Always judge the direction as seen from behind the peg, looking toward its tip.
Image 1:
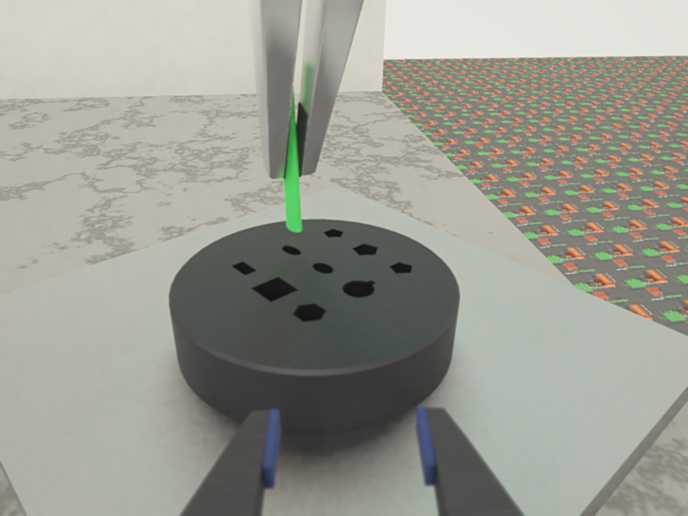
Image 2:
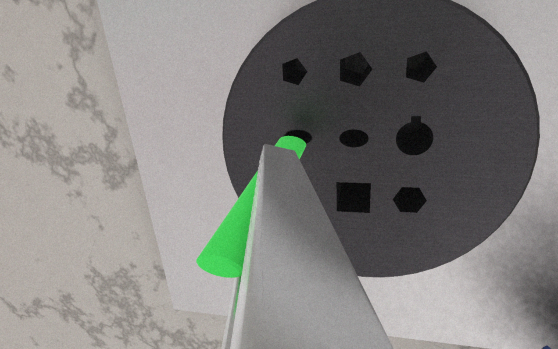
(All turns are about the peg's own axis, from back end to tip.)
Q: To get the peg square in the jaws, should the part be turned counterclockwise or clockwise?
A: Clockwise
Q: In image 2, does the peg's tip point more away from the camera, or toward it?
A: Away
